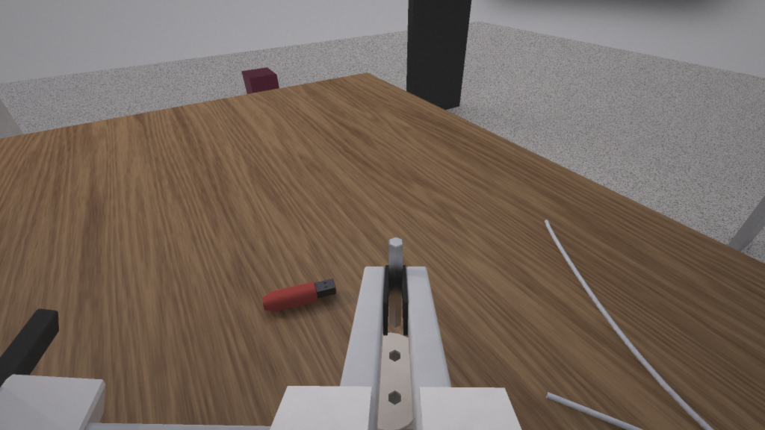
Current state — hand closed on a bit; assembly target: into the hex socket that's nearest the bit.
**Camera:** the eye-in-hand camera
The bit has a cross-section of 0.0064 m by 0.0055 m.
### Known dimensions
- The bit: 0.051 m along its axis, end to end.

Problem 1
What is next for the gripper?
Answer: It's lined up and straight, so push it straight in.
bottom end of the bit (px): (395, 322)
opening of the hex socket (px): (394, 355)
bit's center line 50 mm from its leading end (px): (395, 243)
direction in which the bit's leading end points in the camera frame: [0.00, 0.80, 0.60]
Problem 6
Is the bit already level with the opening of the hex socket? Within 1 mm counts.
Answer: no
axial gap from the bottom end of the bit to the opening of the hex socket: 28 mm
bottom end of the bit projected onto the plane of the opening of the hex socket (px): (394, 355)
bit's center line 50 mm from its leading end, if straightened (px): (395, 243)
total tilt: 0°
